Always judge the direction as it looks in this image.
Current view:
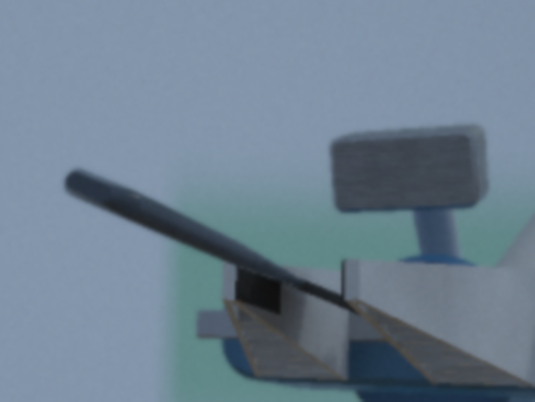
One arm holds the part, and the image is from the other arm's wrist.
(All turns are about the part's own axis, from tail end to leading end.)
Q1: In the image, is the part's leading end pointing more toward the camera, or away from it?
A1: Toward
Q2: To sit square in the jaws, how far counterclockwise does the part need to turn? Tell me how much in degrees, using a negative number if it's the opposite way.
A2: 22
